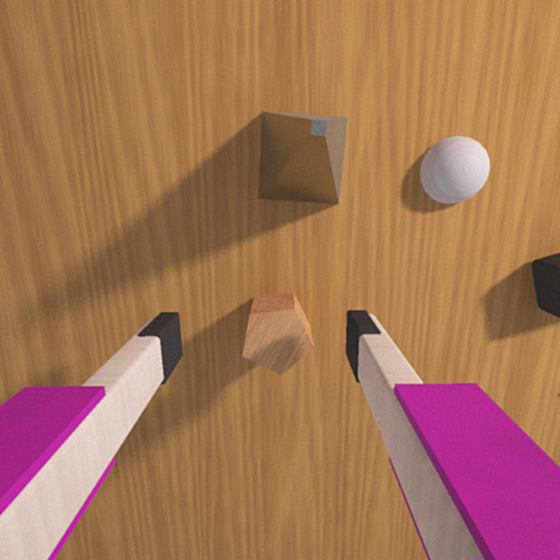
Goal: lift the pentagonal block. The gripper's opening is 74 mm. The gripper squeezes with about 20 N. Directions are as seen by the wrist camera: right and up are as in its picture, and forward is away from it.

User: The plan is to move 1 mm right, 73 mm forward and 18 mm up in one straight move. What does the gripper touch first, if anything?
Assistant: The table

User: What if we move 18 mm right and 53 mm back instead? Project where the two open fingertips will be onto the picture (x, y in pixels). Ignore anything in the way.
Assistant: [193, 360] and [437, 358]

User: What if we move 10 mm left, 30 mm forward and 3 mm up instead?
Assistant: [178, 320] and [317, 319]

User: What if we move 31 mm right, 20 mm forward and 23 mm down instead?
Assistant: [253, 373] and [400, 372]

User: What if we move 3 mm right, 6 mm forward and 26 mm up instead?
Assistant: [191, 276] and [349, 274]

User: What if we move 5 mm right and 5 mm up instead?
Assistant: [191, 322] and [356, 320]

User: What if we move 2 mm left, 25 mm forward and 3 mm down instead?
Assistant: [190, 333] and [333, 332]

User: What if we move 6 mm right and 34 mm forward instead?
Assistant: [210, 324] and [346, 323]
